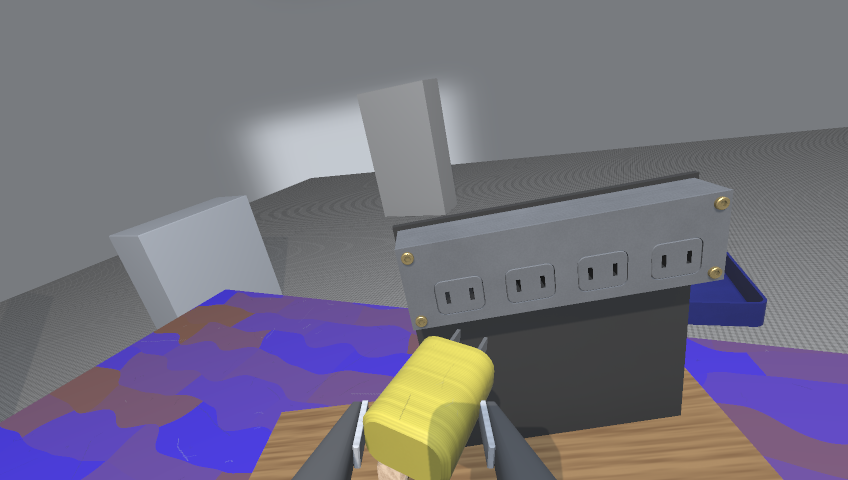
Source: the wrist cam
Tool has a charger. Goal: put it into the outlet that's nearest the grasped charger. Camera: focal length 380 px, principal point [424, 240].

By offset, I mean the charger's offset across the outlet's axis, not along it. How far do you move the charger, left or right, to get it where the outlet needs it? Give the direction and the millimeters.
1.6 mm left
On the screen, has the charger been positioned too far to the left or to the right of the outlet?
It has been positioned too far to the right.
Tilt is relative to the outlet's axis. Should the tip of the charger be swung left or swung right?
It should be swung left.
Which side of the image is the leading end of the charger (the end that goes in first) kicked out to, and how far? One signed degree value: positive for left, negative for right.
-27°
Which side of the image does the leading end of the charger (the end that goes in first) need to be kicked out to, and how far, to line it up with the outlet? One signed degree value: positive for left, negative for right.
27°
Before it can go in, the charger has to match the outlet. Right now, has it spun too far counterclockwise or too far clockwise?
clockwise
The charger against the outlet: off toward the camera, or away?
away
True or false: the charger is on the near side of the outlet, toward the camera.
False
